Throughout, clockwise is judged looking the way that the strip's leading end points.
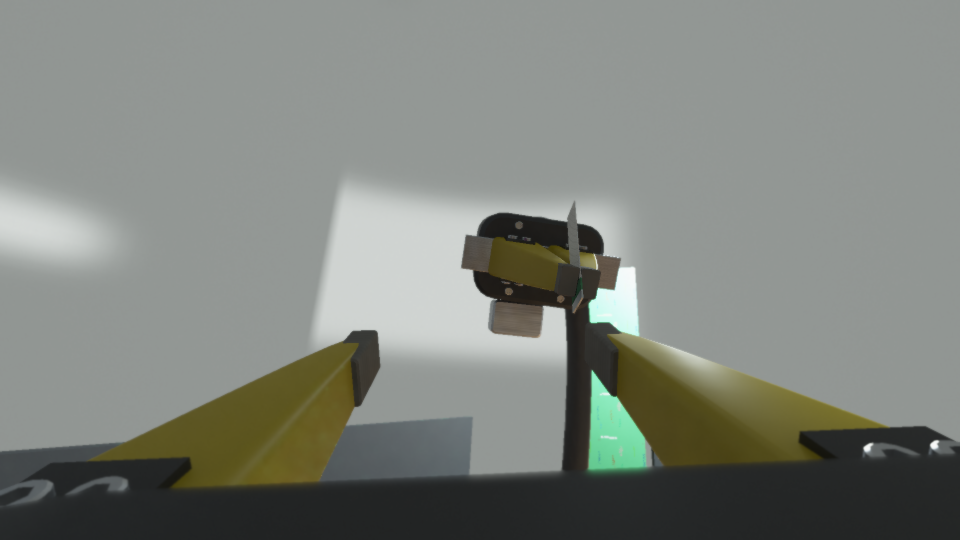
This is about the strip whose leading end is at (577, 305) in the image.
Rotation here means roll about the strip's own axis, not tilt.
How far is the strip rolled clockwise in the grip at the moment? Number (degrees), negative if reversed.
+1
